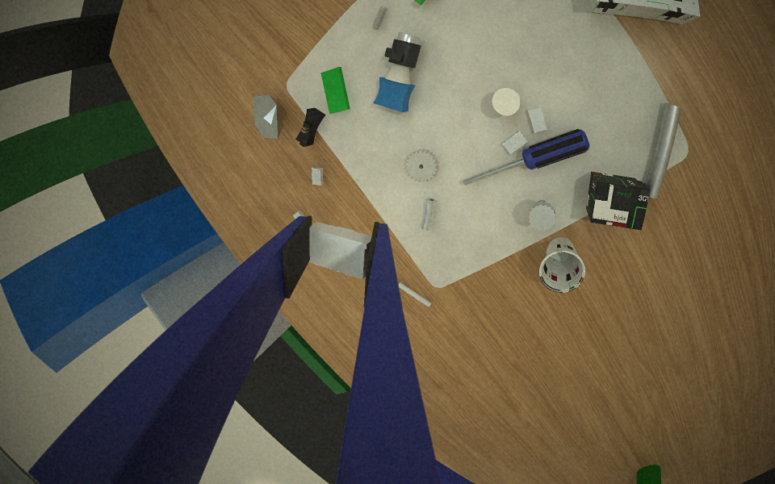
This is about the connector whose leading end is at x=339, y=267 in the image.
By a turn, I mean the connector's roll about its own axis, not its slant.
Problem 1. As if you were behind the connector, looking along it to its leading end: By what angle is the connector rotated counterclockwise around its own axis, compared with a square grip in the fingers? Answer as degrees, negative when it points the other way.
-23
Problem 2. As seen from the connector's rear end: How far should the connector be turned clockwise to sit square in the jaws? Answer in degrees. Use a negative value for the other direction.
-23
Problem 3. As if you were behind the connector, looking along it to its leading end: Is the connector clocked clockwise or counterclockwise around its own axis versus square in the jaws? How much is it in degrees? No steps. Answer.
Clockwise, 23°
